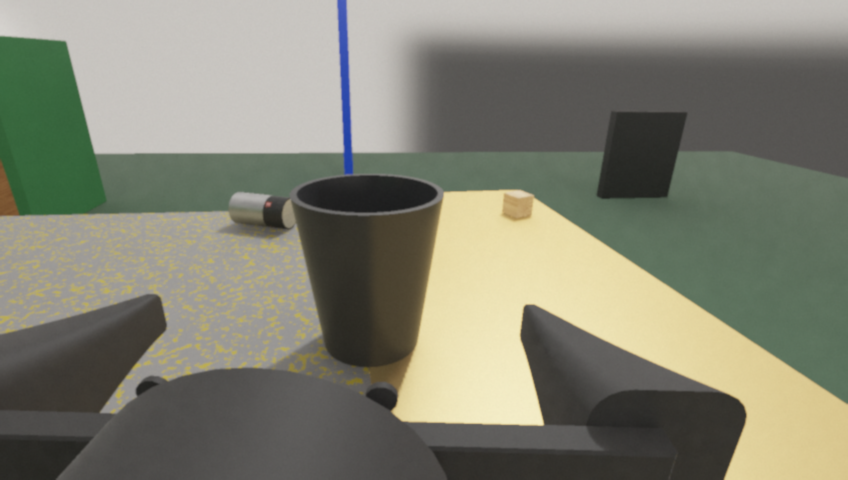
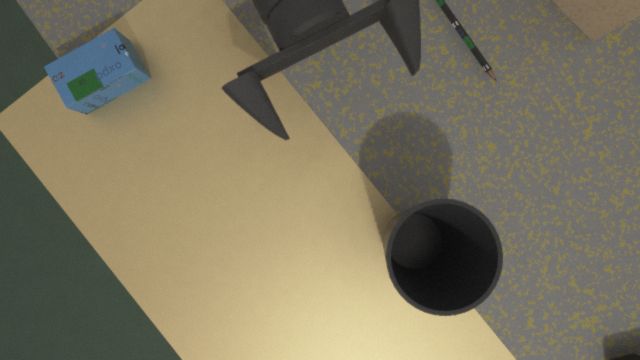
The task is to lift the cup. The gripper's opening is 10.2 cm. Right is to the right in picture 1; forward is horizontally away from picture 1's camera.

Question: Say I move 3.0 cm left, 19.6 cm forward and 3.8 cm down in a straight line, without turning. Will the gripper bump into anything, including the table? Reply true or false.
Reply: true
